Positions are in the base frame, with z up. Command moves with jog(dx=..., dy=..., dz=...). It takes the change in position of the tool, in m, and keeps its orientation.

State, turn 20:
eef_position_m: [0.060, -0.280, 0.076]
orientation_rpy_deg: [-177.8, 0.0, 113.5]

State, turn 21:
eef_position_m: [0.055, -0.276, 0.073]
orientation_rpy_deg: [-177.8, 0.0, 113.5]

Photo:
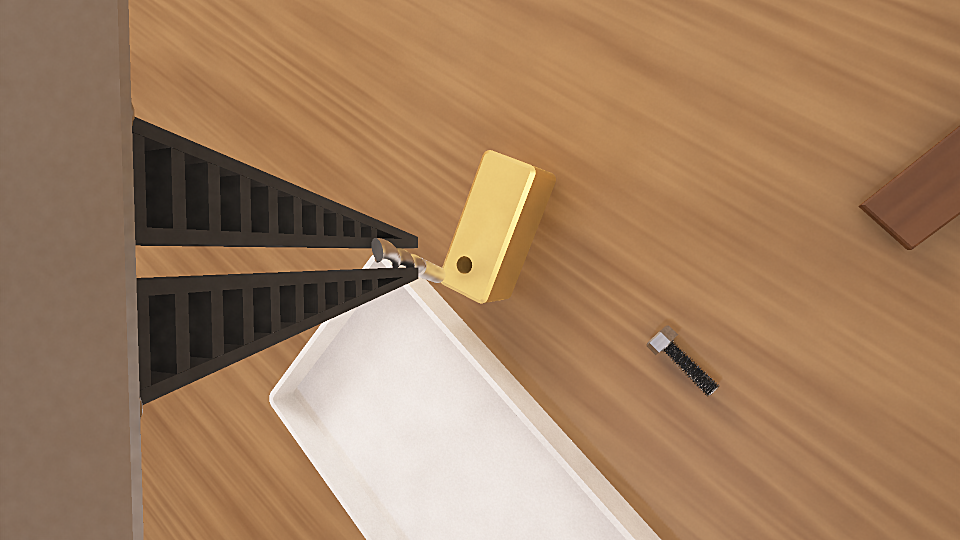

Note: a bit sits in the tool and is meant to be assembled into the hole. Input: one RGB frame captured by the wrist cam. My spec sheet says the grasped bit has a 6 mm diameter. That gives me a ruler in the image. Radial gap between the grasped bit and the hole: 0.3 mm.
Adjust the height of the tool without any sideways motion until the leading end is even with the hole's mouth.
jog(dx=0.000, dy=0.000, dz=-0.009)

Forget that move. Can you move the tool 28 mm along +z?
jog(dx=0.000, dy=0.000, dz=0.028)

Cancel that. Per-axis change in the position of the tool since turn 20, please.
[-0.005, 0.004, -0.003]
